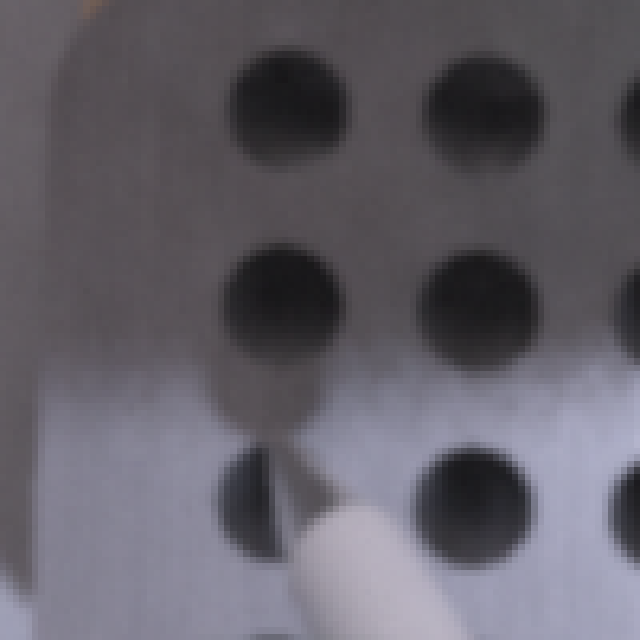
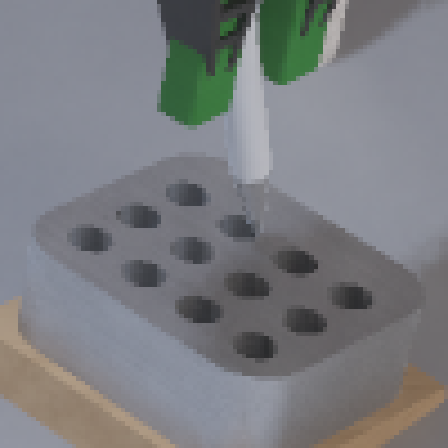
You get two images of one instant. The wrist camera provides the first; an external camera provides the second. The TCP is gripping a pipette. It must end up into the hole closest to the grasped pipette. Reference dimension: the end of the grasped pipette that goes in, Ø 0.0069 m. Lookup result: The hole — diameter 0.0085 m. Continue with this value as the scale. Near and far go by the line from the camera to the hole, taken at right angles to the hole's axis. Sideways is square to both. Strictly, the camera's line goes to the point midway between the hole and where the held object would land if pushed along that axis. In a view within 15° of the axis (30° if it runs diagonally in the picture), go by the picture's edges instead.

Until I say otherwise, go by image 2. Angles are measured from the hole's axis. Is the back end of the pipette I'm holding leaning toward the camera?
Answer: Yes.

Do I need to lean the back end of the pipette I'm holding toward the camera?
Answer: No.

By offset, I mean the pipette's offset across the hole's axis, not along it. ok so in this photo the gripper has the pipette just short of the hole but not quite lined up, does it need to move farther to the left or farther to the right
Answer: farther to the left

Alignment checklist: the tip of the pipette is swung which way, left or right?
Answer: right

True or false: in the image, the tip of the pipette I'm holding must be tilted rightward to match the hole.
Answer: False

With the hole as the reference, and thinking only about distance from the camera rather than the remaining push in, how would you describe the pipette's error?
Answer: Closer to the camera than the target

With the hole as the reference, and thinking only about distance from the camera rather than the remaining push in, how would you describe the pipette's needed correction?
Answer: Further from the camera
